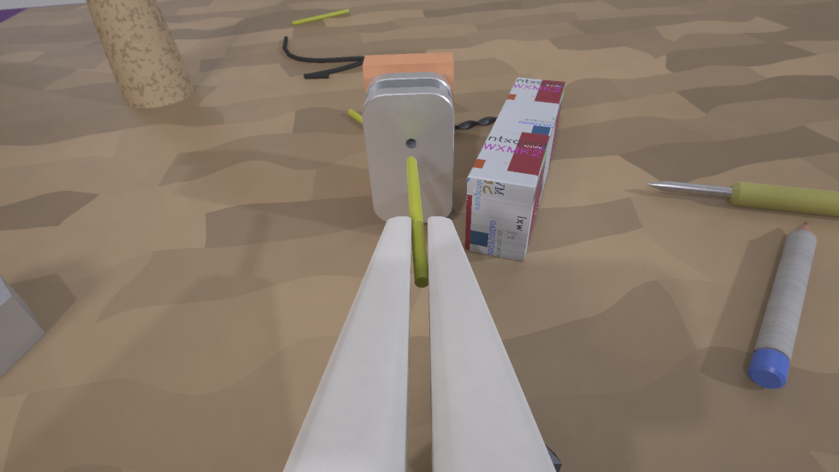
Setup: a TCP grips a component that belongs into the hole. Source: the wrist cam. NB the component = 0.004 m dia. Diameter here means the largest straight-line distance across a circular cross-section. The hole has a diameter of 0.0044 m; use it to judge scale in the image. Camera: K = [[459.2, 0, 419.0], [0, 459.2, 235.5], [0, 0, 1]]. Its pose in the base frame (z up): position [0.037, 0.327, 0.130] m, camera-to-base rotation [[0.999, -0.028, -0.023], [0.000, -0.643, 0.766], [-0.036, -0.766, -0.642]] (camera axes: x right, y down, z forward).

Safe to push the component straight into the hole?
No. Swing the component's tail end 3.4 deg to the left, pivoting on its tip. Move the component 2.4 mm toward the viewer. Then guide it straight in.

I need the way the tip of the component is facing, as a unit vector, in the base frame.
[-0.06, 1.00, 0.00]

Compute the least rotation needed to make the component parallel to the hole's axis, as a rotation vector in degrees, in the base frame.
[0, 0, -3]

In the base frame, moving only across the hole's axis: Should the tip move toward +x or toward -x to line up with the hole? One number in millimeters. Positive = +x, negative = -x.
0.1
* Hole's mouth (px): (411, 143)
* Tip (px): (411, 158)
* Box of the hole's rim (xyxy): [405, 138, 416, 148]
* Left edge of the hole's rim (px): (405, 143)
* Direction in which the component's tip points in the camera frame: [-0.06, -0.64, 0.77]
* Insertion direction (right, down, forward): [0.00, -0.64, 0.77]
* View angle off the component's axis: 30.4 deg
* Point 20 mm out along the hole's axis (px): (410, 171)
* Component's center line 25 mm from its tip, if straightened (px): (410, 197)
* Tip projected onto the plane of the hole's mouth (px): (411, 149)
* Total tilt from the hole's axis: 3.4 deg
